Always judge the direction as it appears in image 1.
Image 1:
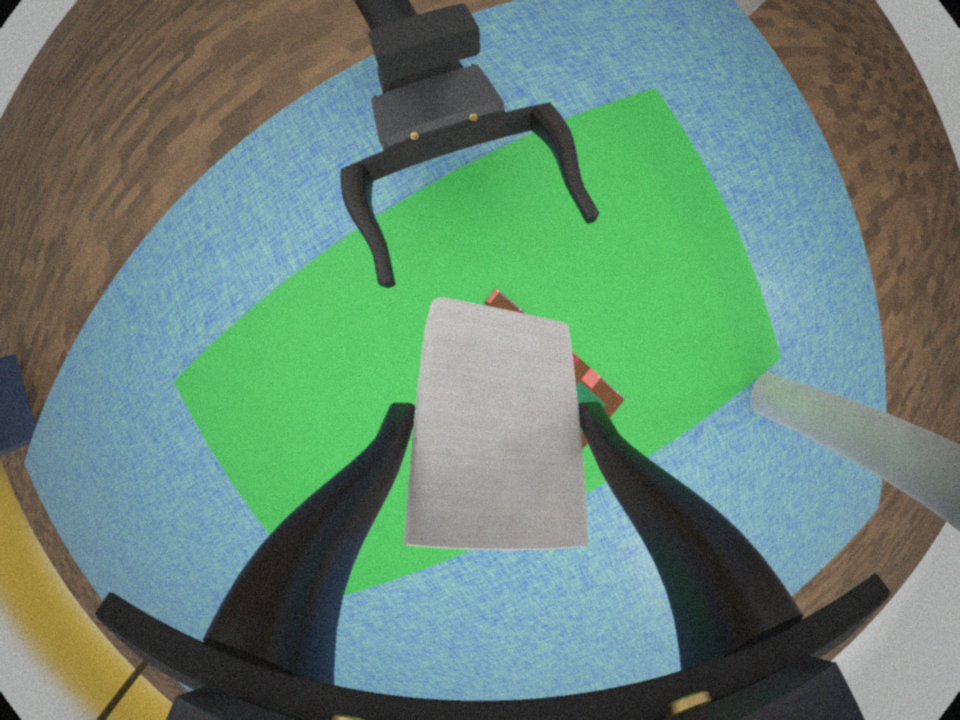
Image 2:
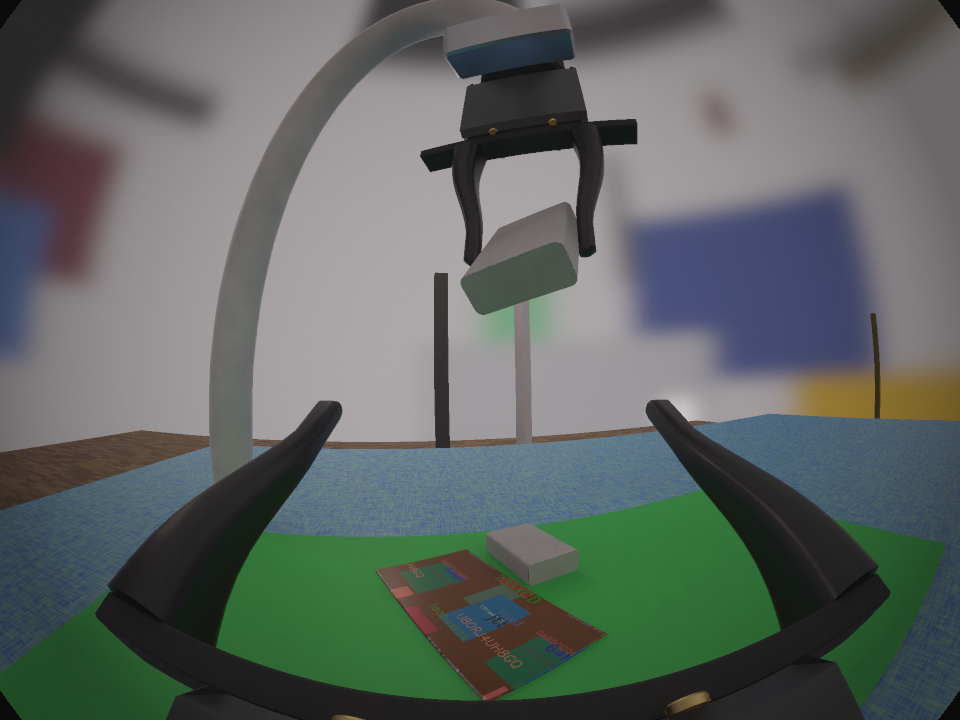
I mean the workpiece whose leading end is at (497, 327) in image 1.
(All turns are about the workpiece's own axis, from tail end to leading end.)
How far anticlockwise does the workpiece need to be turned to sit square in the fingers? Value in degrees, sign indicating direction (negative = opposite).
+16
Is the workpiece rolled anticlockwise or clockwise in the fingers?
clockwise
